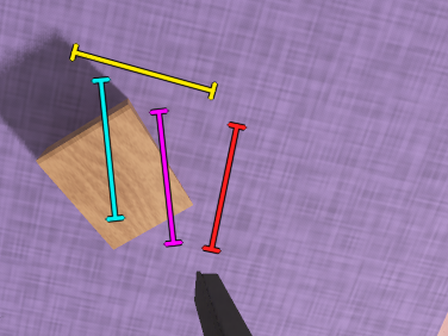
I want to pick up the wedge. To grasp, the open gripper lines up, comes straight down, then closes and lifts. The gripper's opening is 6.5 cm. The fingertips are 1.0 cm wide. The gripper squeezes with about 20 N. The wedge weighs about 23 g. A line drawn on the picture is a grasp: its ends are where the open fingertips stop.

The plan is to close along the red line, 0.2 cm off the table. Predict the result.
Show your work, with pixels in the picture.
Open fingertips: (211, 249) and (236, 126)
Way in: clear.
Between the pads: nothing. They close 0.9 cm to the side of it.
Answer: The fingers miss it, and close on air.
